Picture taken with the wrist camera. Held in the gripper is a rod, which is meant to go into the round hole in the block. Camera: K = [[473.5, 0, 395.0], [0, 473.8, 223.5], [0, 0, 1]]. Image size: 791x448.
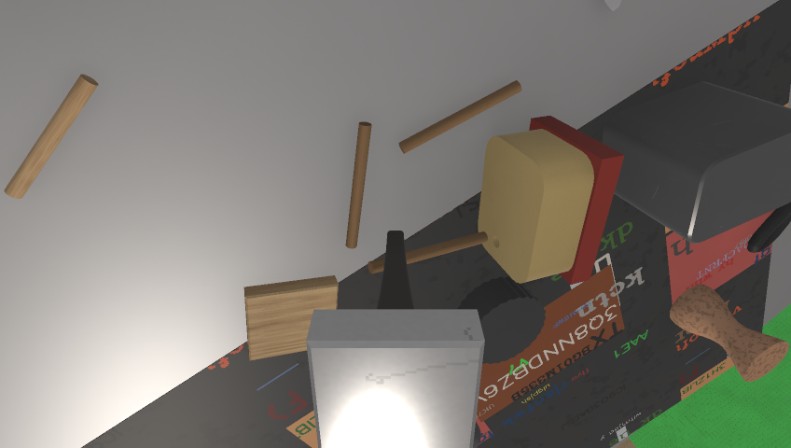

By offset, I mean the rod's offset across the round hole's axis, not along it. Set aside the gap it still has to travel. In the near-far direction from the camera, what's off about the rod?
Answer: It's too near the camera.

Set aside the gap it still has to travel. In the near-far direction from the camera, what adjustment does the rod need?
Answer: Move it farther from the camera.

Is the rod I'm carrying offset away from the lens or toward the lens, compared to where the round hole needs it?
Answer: It's offset toward the lens.

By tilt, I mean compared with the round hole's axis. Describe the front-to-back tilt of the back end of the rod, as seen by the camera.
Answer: Leaning toward the camera

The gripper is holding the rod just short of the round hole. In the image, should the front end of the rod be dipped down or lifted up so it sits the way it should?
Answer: down

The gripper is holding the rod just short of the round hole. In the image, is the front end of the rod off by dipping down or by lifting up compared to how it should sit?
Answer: up

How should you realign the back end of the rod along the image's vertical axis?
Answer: Tilt it up

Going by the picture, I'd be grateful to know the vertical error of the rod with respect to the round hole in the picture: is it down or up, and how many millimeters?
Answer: Up, 3 mm
